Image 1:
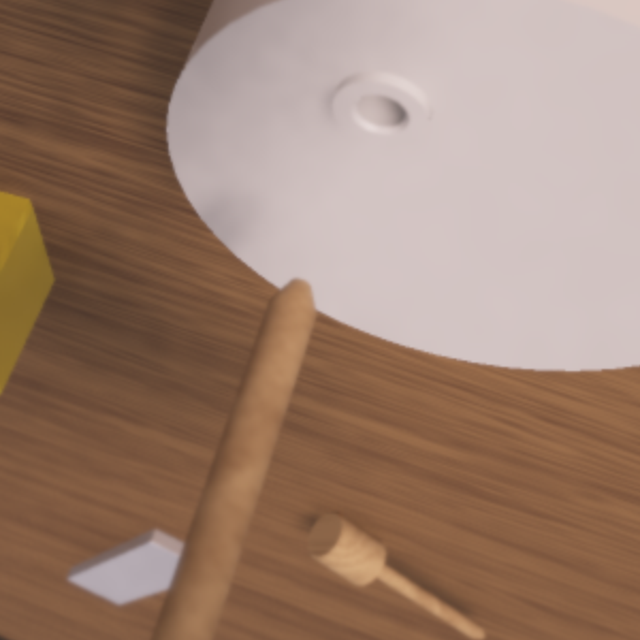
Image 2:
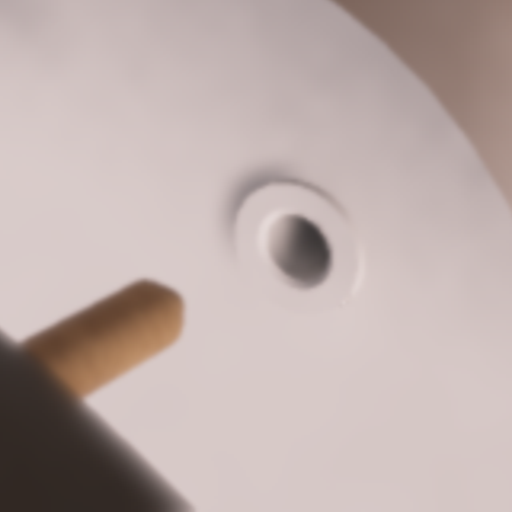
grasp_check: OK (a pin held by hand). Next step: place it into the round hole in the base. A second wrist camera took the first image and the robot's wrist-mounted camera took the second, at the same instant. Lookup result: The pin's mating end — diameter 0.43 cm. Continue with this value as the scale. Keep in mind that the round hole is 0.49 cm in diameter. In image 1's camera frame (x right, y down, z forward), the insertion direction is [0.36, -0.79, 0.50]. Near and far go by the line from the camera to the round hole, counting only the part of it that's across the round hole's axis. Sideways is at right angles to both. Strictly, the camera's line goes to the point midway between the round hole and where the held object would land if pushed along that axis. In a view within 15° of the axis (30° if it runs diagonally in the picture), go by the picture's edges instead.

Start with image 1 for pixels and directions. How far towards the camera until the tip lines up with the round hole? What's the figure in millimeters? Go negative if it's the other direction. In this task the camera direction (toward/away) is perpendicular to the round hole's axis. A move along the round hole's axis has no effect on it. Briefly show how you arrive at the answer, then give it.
Image 1: tip at (300, 284), round hole at (379, 114)
Image 2: tip at (171, 303), round hole at (294, 248)
Let g be the gap along the axis, d the offset away from image 1's camera, and s the offset to the right in image 1
s ≈ -2.0 mm
In image 1 it looks 16.2 mm out along the axis: 0.78 g + 0.63 d + 0.01 s = 16.2
In image 2 it looks -0.9 mm across the axis (down is positive): -0.67 d + 0.74 s = -0.9
Solving: g = 21.5 mm, d = -0.9 mm
Answer: -0.9

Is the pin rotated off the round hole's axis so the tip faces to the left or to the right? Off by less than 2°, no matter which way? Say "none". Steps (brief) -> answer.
Tip at (300, 284)
30 mm back along its center line: (190, 614)
If it were straight, that would be at (189, 614)
The difference has a component of 0.3 px to the right
At about 13.57 px/mm, that's 0.3 / 13.57 = 0.0 mm
Its back end leans asin(0.0 / 30) = 0° that way
Answer: none
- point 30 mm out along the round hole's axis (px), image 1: (294, 378)
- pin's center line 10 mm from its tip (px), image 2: (93, 346)
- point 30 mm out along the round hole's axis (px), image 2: (91, 366)
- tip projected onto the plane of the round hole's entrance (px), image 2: (308, 226)
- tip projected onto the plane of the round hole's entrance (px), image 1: (361, 102)

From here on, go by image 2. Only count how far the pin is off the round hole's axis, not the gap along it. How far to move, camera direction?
2.0 mm away from the camera.
